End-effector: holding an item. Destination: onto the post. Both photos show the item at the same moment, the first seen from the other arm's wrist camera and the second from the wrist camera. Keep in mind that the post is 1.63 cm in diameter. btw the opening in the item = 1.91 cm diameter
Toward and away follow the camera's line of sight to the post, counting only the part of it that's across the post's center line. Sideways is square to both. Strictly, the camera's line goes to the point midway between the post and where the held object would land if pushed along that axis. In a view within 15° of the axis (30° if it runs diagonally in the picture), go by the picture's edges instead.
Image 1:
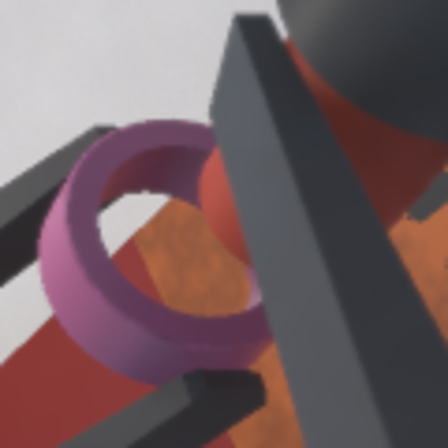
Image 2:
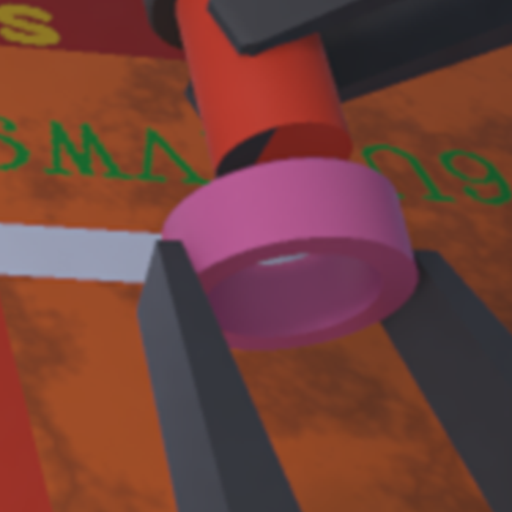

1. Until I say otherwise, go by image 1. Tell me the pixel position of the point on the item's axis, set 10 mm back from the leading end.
(161, 271)

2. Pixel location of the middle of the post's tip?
(286, 206)

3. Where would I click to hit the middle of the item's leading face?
(193, 228)

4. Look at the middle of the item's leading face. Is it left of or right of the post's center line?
left

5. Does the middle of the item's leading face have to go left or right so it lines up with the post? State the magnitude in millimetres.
right, 6 mm

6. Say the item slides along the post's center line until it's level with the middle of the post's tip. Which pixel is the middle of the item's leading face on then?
(233, 167)

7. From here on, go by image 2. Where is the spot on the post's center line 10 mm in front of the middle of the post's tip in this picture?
(300, 229)

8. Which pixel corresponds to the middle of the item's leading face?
(275, 222)

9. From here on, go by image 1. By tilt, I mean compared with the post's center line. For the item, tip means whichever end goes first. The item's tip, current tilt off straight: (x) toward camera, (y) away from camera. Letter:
x

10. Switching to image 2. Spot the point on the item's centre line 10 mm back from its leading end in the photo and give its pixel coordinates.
(290, 295)

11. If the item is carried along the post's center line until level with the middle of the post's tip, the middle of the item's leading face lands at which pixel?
(255, 145)

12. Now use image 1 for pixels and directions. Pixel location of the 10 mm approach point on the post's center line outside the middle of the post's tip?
(248, 258)

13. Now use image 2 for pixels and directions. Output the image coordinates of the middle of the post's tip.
(282, 162)

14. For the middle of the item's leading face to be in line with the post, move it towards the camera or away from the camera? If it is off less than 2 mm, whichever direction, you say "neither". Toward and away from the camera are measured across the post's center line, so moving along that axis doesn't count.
away
